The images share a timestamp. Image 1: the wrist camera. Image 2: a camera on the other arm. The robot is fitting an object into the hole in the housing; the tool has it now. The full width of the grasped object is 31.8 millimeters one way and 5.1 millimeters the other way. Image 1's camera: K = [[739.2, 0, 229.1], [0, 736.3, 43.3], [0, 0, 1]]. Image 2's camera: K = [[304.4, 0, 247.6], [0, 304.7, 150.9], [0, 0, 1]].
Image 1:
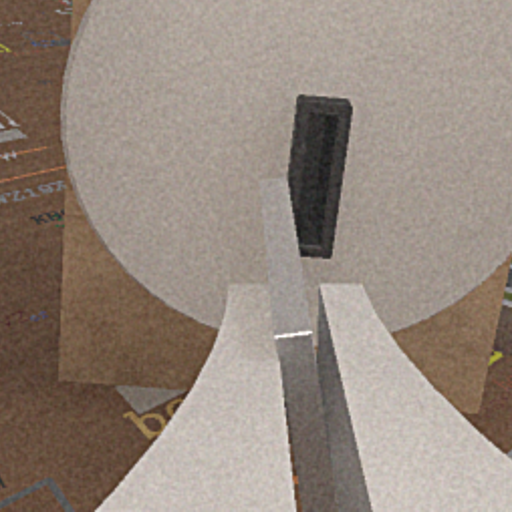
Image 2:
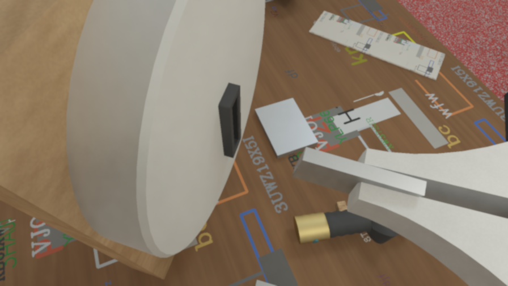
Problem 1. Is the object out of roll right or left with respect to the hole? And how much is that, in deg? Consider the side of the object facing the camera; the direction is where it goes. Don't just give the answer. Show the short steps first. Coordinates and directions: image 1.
Across its leading end, its midline runs from (271, 253) to (297, 249)
Matched to the hole, that would run from (271, 250) to (297, 252)
So it's rolled about 14° left
Answer: 14° left

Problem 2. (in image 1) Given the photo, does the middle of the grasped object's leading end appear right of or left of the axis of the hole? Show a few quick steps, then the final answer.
Leading end at (284, 251), hole at (315, 182)
Gap along the axis ≈ 29.7 mm
Pushed straight in, it lands at (275, 183)
Its miss has a component of 39.5 px left
Scale that way ≈ 4.33 px/mm
Offset = 39.5 / 4.33 = 9.1 mm
Answer: Left

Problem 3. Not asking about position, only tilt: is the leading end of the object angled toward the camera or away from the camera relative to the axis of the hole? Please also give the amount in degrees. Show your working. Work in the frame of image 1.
Leading end at (284, 251)
30 mm back along its center line: (299, 361)
If it were straight, that would be at (297, 354)
The difference has a component of 7.3 px away from the camera
At about 5.56 px/mm, that's 7.3 / 5.56 = 1.3 mm
Its rear end leans asin(1.3 / 30) = 2° that way, so its leading end points toward the camera
Answer: 2° toward

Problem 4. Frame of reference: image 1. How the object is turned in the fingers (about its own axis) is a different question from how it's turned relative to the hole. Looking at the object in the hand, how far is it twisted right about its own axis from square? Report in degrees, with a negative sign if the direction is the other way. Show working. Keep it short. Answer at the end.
Across its leading end, its midline runs from (271, 253) to (297, 249)
Square in the fingers, that would run from (271, 251) to (297, 251)
So it's rolled about 9° left
Answer: -9
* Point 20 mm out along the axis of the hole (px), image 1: (326, 225)
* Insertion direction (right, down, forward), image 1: [0.00, -0.26, 0.97]
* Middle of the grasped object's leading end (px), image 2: (298, 163)
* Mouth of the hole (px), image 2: (236, 125)
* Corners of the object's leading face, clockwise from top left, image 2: (305, 146), (302, 160), (291, 176), (294, 166)
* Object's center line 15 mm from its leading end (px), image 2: (334, 174)
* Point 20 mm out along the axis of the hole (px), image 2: (280, 137)
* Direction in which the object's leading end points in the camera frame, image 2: [-0.95, -0.28, 0.10]
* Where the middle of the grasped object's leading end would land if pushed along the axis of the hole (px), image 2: (229, 144)
